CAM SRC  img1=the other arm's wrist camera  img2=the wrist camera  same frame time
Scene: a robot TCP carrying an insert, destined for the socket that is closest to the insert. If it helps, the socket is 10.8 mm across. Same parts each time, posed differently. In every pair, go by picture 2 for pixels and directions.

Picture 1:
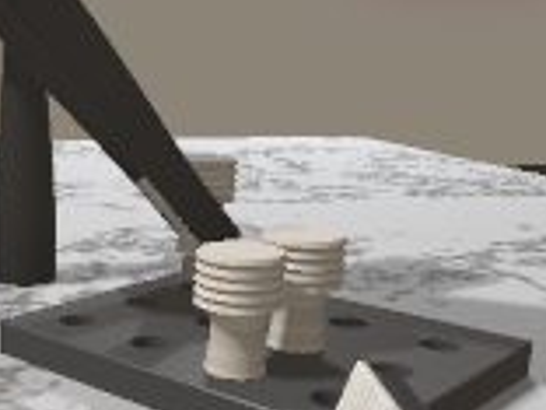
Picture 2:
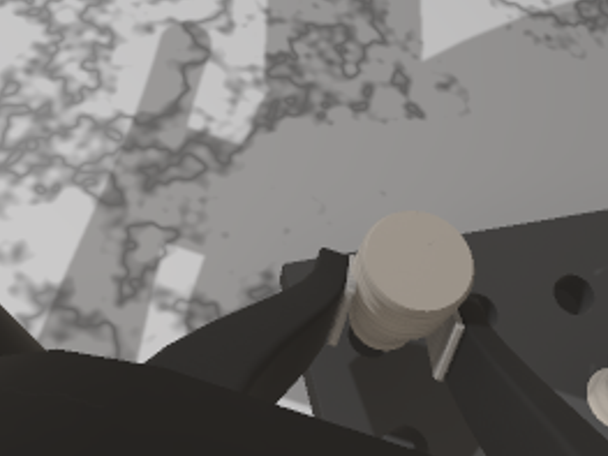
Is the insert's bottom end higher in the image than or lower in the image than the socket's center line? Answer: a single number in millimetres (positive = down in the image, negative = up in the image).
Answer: 0.0
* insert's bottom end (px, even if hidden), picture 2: (374, 331)
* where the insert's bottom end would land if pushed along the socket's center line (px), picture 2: (371, 335)
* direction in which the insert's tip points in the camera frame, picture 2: [-0.16, 0.40, 0.90]

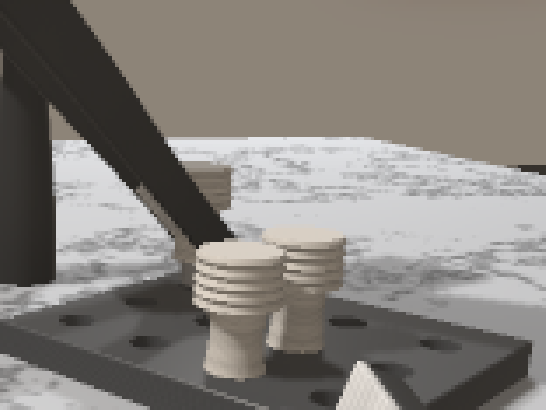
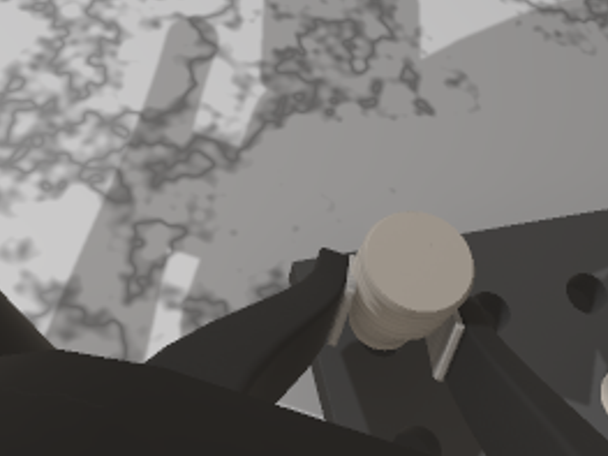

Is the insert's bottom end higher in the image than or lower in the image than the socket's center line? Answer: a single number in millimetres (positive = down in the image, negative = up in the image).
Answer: -0.6
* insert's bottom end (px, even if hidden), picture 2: (373, 330)
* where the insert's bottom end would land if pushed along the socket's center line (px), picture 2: (373, 330)
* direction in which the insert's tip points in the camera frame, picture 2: [-0.16, 0.39, 0.90]

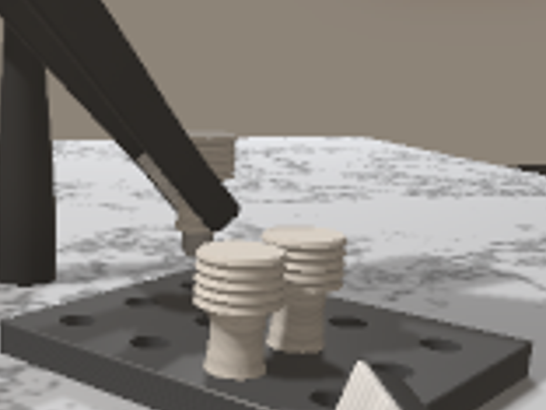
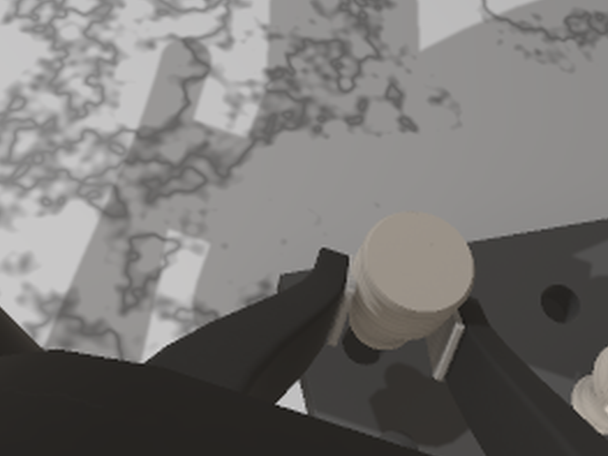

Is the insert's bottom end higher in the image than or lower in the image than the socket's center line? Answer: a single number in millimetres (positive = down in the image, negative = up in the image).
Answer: 0.4
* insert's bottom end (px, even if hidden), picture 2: (373, 330)
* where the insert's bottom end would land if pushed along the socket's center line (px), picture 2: (364, 344)
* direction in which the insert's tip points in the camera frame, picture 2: [-0.16, 0.39, 0.90]

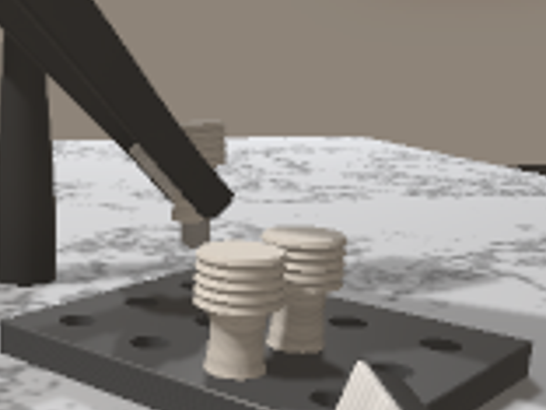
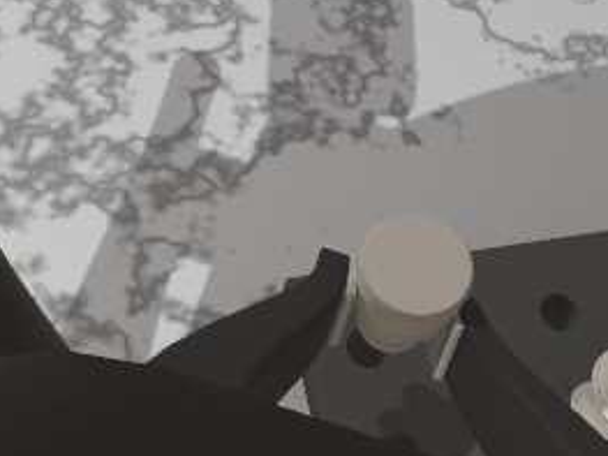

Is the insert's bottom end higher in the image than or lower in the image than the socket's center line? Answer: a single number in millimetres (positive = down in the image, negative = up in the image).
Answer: 1.6
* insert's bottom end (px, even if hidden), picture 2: (384, 333)
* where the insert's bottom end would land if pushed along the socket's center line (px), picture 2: (371, 353)
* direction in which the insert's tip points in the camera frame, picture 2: [-0.08, 0.39, 0.91]

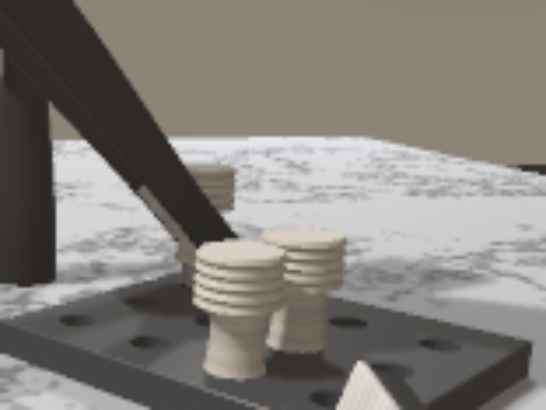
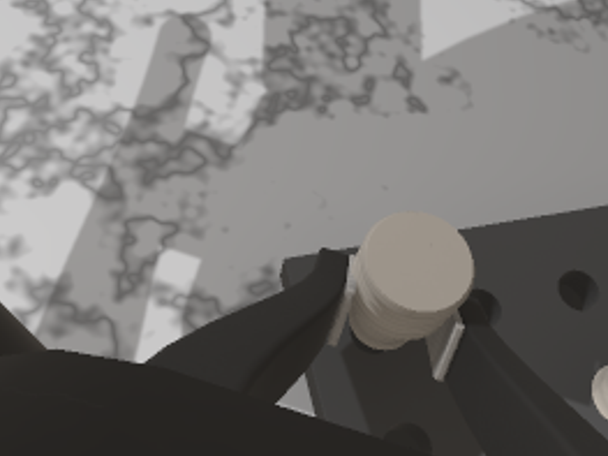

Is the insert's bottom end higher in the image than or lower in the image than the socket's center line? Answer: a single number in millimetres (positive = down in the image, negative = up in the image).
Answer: 0.0
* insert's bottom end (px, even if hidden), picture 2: (373, 330)
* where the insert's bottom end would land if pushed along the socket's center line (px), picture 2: (373, 330)
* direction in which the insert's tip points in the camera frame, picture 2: [-0.16, 0.39, 0.90]

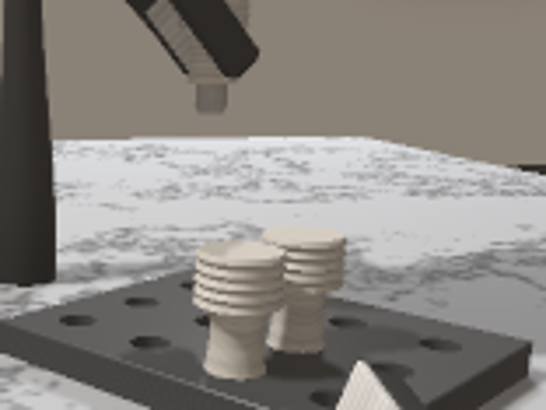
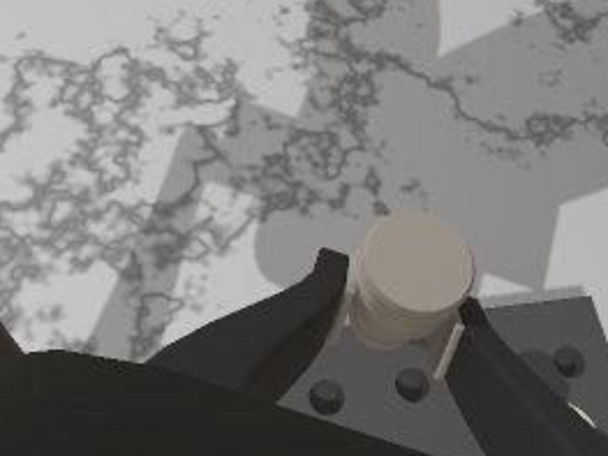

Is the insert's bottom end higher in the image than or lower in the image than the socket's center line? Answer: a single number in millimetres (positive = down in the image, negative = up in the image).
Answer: -1.4
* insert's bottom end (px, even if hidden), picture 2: (373, 330)
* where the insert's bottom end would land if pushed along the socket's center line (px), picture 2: (330, 392)
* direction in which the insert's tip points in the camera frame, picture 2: [-0.16, 0.39, 0.90]
